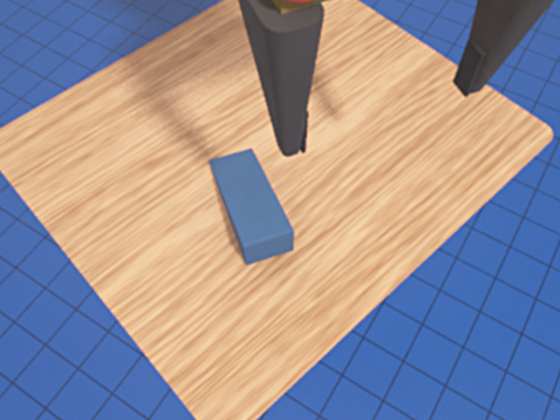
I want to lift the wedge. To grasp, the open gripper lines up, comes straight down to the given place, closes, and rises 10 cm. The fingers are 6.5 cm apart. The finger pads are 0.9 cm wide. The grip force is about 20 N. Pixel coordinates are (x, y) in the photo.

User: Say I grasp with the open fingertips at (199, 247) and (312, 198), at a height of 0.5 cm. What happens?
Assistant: It's held firmly, and lifts cleanly.
